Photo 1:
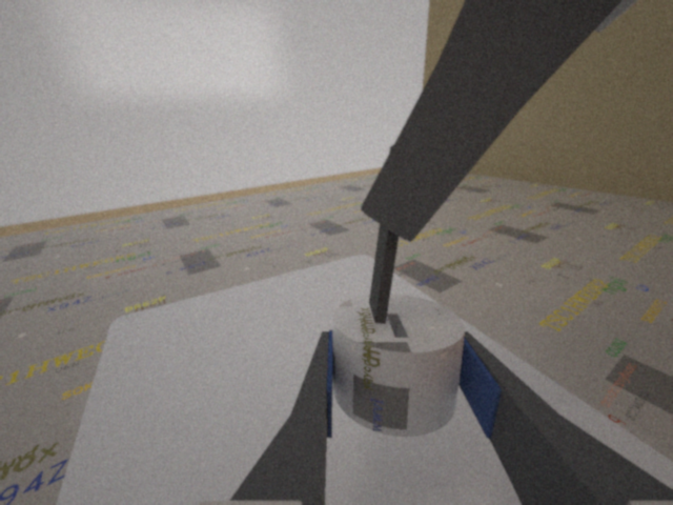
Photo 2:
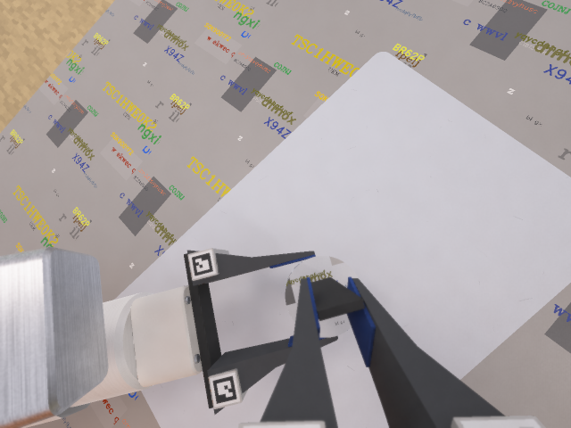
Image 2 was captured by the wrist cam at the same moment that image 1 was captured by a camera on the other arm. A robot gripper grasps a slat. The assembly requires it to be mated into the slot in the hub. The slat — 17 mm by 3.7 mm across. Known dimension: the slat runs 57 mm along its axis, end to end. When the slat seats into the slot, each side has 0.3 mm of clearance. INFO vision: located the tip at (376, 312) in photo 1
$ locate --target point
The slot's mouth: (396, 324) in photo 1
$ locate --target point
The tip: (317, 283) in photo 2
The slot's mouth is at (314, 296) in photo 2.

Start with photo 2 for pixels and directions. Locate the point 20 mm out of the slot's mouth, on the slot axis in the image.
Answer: (318, 300)
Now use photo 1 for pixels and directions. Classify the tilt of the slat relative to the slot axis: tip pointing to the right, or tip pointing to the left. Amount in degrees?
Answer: 6 degrees left
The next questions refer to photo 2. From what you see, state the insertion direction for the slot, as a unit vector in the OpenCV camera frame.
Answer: [0.01, 0.21, 0.98]
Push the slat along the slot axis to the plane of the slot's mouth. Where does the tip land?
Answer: (316, 283)
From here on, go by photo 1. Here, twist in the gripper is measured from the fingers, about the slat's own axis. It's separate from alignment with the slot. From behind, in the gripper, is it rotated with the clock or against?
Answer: against
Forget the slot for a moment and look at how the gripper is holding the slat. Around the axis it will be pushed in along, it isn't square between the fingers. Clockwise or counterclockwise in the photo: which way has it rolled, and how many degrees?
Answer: counterclockwise, 14 degrees
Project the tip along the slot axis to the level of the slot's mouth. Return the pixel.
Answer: (376, 319)
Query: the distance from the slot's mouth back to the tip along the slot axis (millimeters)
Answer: 3
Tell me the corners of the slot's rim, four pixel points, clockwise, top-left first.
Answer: (386, 313), (397, 313), (409, 337), (395, 337)
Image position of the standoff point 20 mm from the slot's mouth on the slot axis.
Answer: (399, 268)
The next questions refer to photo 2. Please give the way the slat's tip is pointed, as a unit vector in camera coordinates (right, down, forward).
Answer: [-0.02, 0.12, 0.99]
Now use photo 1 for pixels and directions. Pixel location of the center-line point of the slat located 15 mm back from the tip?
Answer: (382, 272)
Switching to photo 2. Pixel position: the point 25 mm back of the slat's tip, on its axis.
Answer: (325, 292)
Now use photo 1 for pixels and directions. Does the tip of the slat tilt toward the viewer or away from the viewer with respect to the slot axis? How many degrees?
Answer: 1 degree toward
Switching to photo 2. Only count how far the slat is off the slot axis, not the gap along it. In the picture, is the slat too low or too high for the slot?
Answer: It's too high in the picture.
